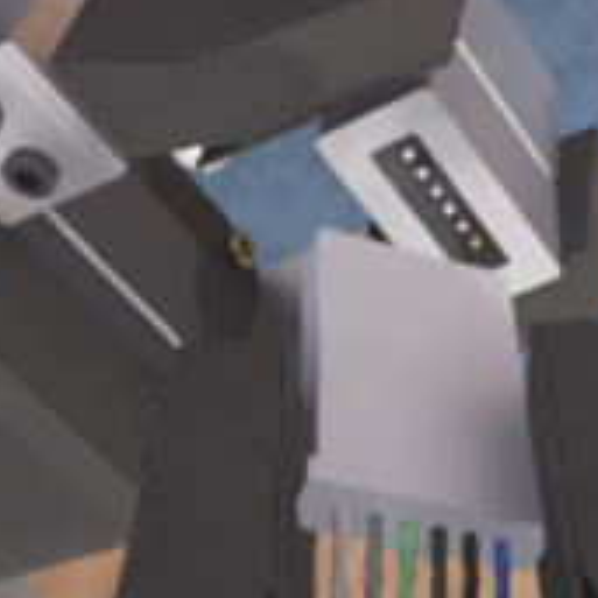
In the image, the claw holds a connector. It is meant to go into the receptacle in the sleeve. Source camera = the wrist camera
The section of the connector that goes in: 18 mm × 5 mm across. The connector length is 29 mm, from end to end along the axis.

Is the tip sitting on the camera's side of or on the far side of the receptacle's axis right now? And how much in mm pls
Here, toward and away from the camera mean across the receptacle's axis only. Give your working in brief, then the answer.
Tip at [406, 270], receptacle at [442, 210]
Gap along the axis ≈ 10.2 mm
Pushed straight in, it lands at [414, 199]
Its miss has a component of 7.9 px towards the camera
Scale that way ≈ 8.11 px/mm
Offset = 7.9 / 8.11 = 1.0 mm
Final answer: 1.0 mm to the camera's side
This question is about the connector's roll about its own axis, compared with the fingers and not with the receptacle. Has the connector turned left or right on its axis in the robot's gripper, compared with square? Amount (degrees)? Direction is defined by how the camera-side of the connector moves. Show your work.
Across its tip, its midline runs from [311, 245] to [498, 293]
Square in the fingers, that would run from [306, 276] to [506, 263]
So it's rolled about 23° right
Final answer: 23° right
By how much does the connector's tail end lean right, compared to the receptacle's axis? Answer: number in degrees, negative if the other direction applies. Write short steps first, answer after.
Tip at [406, 270]
20 mm back along its center line: [416, 433]
If it were straight, that would be at [389, 436]
The difference has a component of 27.5 px right
At about 12.61 px/mm, that's 27.5 / 12.61 = 2.2 mm
Its tail end leans asin(2.2 / 20) = 6° that way, so its tip points left
Final answer: 6
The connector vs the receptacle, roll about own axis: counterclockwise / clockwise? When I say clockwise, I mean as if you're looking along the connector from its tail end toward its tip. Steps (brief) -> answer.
Across its tip, its midline runs from [311, 245] to [498, 293]
Matched to the receptacle, that would run from [351, 204] to [457, 330]
So it's rolled about 37° counterclockwise
Final answer: Counterclockwise
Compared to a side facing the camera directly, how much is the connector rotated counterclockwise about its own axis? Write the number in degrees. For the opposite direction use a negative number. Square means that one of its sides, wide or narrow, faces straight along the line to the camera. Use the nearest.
-23
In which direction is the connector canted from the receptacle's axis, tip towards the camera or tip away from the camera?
Away
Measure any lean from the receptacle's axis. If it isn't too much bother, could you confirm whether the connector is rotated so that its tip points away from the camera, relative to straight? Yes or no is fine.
Yes
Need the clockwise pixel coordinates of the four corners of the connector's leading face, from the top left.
[320, 224], [508, 274], [487, 313], [302, 266]
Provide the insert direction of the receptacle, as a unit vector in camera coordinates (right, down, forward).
[0.06, -0.65, 0.76]
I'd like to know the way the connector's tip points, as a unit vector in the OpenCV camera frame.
[-0.06, -0.63, 0.77]
